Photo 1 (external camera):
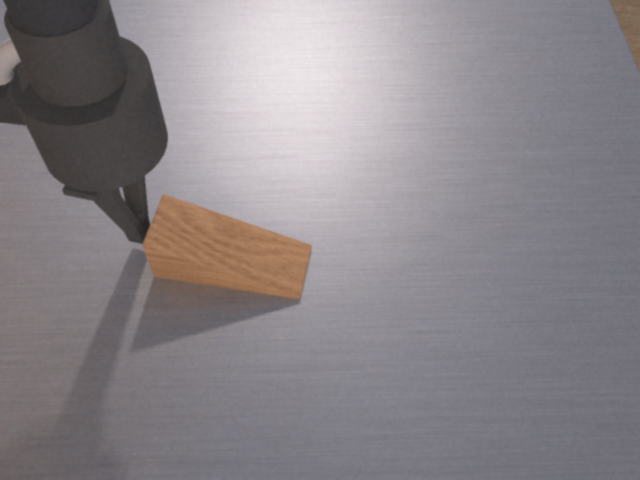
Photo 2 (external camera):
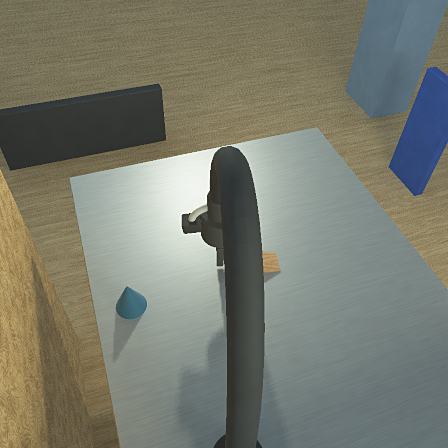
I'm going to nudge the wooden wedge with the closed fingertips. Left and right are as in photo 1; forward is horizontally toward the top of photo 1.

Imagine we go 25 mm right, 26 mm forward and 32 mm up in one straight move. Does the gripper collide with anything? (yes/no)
yes
